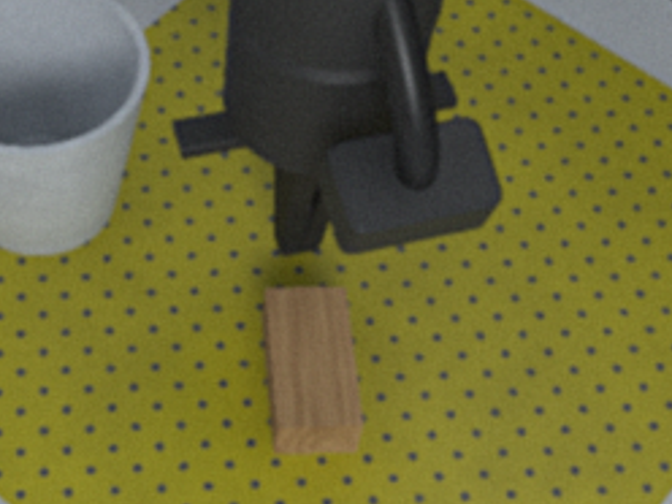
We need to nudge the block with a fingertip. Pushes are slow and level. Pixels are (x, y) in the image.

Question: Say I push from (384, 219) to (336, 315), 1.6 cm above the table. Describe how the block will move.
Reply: It slides along with almost no turn.

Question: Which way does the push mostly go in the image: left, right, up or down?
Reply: down
